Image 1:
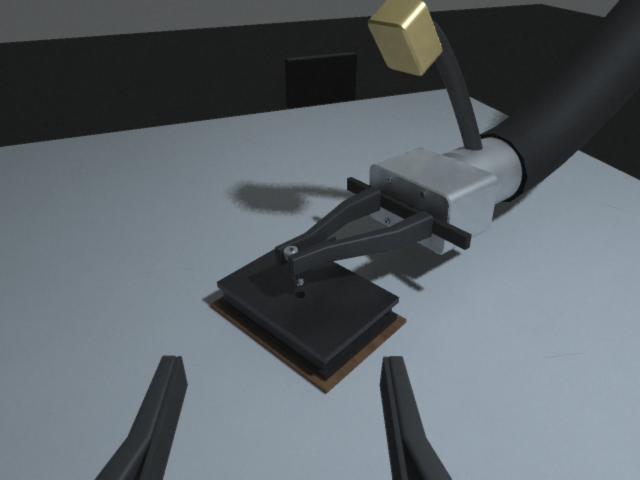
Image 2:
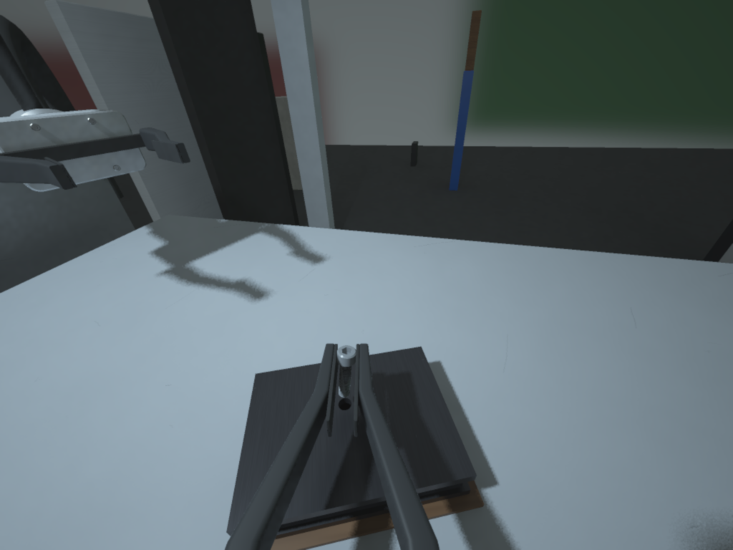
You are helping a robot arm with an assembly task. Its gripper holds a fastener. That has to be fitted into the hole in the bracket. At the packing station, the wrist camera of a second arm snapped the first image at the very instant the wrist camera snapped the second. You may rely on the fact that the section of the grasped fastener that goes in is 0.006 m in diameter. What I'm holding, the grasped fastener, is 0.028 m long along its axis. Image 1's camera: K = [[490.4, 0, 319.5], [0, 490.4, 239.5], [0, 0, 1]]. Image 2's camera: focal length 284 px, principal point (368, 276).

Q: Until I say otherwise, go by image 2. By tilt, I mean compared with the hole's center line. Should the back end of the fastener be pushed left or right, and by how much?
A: Left, 9°
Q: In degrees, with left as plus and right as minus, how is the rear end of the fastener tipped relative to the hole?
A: -9°
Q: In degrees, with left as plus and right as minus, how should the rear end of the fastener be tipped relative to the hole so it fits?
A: +9°
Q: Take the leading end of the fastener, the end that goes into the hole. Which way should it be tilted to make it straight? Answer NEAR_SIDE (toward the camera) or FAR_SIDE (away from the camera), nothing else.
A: FAR_SIDE
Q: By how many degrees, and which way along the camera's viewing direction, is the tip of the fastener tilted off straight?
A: 7° toward the camera
